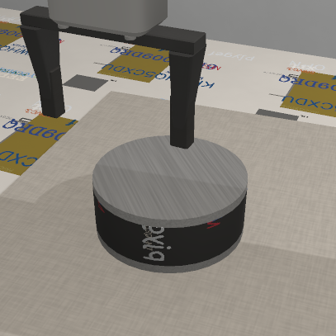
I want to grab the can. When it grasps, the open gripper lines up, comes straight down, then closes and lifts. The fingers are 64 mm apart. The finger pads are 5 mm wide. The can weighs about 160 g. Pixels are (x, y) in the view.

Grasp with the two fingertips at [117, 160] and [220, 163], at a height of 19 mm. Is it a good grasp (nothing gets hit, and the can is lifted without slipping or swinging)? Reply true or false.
false
